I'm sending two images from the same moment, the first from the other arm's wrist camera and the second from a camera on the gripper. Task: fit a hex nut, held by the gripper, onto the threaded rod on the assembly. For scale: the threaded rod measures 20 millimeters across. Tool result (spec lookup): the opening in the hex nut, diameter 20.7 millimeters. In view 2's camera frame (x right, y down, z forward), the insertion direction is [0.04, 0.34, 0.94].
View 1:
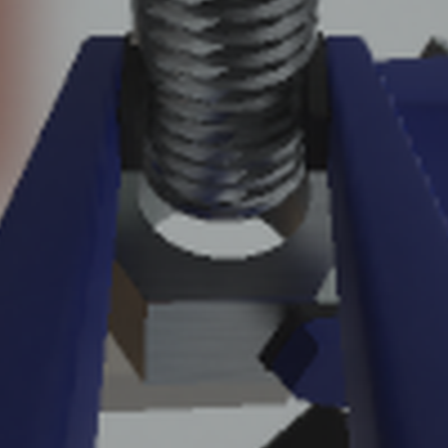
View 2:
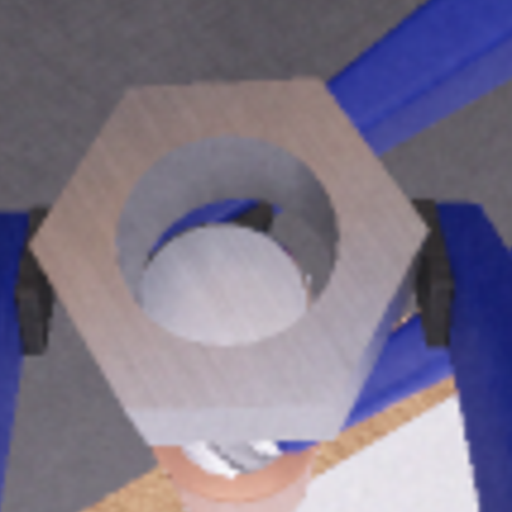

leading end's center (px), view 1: (223, 185)
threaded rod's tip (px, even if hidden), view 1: (223, 161)
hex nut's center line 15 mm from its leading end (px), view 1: (216, 261)
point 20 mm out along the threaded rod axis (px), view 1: (222, 263)
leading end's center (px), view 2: (238, 290)
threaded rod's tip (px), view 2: (221, 305)
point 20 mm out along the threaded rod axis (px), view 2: (214, 252)
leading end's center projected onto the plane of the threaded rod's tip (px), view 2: (238, 295)
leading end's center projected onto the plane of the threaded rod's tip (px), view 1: (224, 175)
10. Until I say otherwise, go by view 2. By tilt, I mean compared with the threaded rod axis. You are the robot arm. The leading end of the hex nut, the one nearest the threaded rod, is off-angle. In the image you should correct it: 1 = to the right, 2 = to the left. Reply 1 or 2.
2
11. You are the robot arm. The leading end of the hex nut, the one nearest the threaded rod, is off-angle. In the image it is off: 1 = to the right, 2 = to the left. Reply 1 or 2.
1
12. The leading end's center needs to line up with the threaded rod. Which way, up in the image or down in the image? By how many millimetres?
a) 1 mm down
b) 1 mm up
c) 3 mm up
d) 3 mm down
a
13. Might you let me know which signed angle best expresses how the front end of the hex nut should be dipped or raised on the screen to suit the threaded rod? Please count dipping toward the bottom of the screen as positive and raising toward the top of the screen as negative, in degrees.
-2°
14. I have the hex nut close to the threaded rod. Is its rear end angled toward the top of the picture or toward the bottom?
Top
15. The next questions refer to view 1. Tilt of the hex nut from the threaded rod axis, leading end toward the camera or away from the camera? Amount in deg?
toward, 1°
